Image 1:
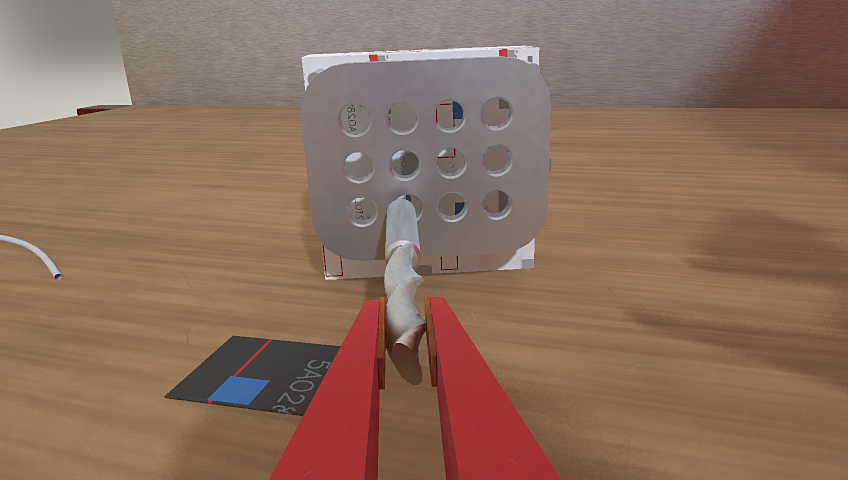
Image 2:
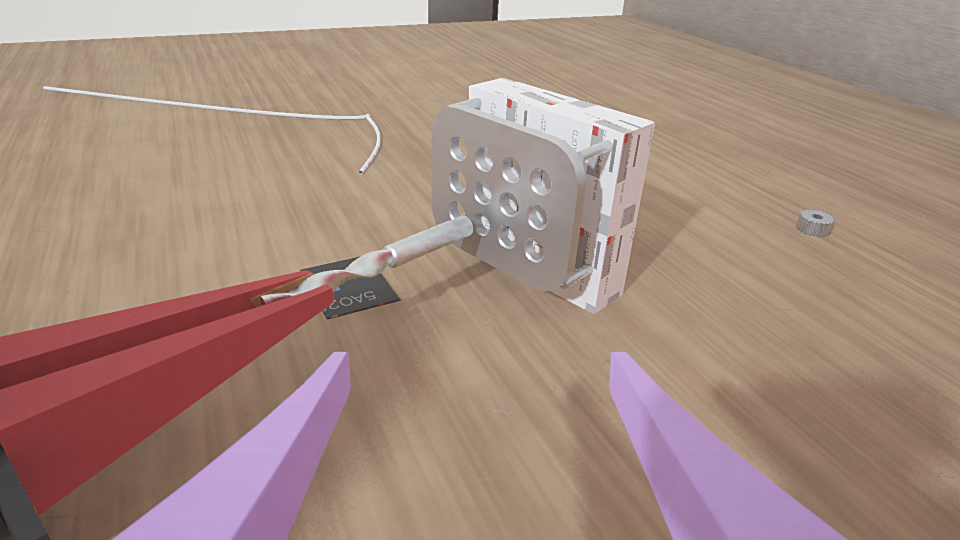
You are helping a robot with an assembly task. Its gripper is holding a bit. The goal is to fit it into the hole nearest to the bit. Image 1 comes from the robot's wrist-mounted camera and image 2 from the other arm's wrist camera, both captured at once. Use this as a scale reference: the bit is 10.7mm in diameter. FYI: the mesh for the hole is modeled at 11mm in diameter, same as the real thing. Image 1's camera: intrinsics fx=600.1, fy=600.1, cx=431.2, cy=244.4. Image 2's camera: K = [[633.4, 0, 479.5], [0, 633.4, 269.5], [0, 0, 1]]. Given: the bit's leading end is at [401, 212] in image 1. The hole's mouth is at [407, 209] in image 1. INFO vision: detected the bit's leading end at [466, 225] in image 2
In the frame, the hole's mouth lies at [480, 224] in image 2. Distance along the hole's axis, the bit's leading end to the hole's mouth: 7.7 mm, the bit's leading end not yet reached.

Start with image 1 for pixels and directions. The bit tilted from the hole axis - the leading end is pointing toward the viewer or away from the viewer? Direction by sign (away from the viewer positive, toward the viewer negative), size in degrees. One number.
1
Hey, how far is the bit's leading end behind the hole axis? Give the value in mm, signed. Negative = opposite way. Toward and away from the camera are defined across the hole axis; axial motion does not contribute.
-1.4
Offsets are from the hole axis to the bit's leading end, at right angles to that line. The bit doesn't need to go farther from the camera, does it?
Yes, it does.
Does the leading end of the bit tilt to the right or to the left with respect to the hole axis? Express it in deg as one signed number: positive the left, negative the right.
0
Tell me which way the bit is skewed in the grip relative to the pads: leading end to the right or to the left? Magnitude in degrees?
0°
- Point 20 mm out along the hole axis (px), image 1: [408, 225]
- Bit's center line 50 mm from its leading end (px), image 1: [403, 258]
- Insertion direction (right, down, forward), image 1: [-0.06, -0.34, 0.94]
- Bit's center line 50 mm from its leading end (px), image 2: [387, 257]
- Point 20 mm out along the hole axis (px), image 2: [452, 237]
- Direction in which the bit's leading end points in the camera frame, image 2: [0.70, -0.34, 0.63]
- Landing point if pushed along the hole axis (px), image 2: [477, 220]
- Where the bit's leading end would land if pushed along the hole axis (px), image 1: [401, 206]
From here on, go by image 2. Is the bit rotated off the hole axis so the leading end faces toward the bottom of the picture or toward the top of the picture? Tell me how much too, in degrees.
Down, 1°
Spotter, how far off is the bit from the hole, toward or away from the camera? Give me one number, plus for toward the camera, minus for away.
-1.0 mm
